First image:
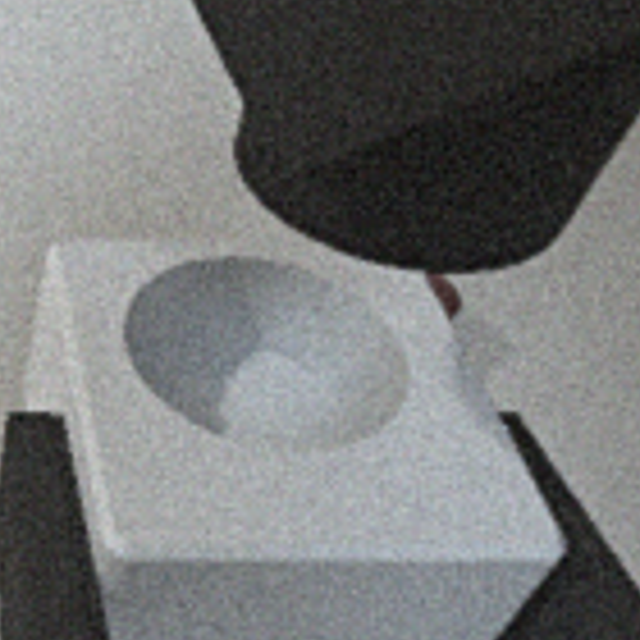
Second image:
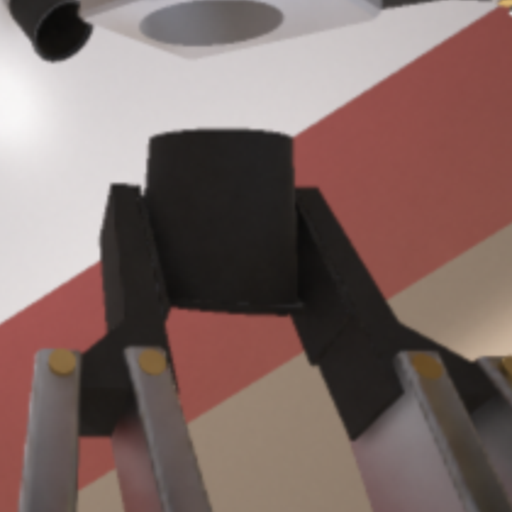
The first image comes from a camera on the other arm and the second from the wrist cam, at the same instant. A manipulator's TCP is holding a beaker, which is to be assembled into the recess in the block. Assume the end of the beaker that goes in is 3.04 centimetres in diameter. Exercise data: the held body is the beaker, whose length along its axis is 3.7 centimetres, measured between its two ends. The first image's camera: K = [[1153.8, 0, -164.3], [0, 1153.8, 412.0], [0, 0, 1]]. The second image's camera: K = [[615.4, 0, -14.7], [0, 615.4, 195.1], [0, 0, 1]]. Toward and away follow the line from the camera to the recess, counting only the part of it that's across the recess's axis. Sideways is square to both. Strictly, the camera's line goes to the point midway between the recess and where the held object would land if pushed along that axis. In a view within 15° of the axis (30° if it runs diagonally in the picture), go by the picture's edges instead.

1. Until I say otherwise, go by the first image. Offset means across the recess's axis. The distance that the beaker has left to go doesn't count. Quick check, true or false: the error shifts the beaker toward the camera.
True
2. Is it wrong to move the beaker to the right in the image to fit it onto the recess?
Yes
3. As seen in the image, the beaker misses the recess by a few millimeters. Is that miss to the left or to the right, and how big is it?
To the right, 5.6 mm
